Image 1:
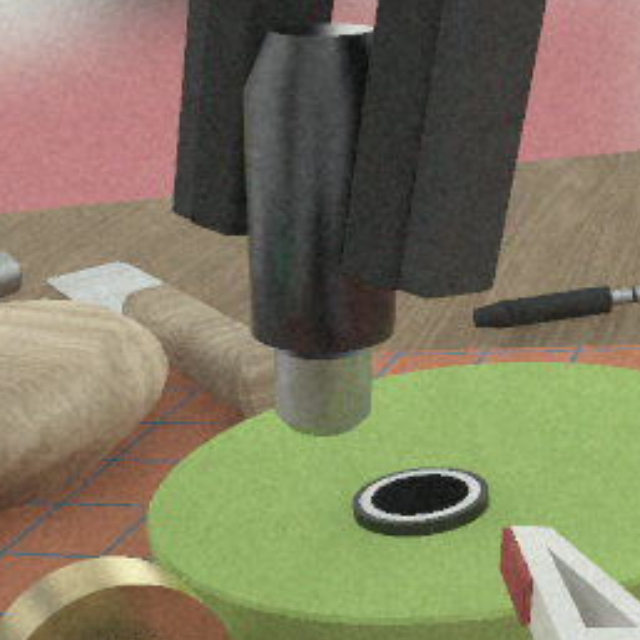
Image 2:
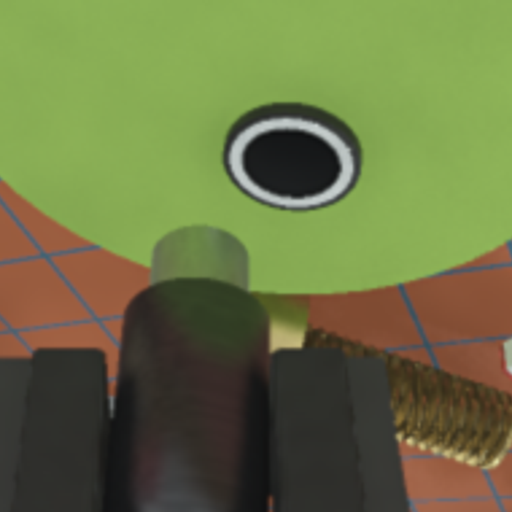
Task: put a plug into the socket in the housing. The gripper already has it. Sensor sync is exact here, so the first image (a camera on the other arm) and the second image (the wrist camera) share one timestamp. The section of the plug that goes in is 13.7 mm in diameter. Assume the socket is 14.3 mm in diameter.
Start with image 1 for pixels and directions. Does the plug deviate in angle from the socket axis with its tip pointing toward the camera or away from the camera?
away
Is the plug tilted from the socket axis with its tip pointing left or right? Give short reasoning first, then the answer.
Tip at [323, 423]
50 mm back along its center line: [321, 50]
If it were straight, that would be at [267, 53]
The difference has a component of 53.8 px right
At about 8.03 px/mm, that's 53.8 / 8.03 = 6.7 mm
Its tail end leans asin(6.7 / 50) = 8° that way, so its tip points left
=> left
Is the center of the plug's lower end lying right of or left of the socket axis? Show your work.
Tip at [323, 423], socket at [419, 494]
Gap along the axis ≈ 11.7 mm
Pushed straight in, it lands at [334, 497]
Its miss has a component of 85.1 px left
Scale that way ≈ 6.92 px/mm
Offset = 85.1 / 6.92 = 12.3 mm
=> left
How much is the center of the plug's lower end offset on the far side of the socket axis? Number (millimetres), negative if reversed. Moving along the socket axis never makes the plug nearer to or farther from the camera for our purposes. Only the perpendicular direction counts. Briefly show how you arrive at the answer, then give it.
Image 1: tip at [323, 423], socket at [419, 494]
Image 2: tip at [201, 248], socket at [291, 164]
Let g be the gap along the axis, d the offset away from image 1's camera, and s the offset to the right in image 1
s ≈ -12.3 mm
In image 1 it looks 11.8 mm out along the axis: 0.91 g + 0.41 d + 0.01 s = 11.8
In image 2 it looks 13.5 mm out along the axis: 0.73 g - 0.45 d - 0.52 s = 13.5
Solving: g = 11.7 mm, d = 3.2 mm
=> 3.2
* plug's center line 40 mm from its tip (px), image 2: [186, 495]
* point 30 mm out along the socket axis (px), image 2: [261, 338]
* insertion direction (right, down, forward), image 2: [0.17, -0.83, 0.53]
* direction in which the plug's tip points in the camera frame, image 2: [0.05, -0.81, 0.59]
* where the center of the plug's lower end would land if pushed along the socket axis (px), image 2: [214, 187]
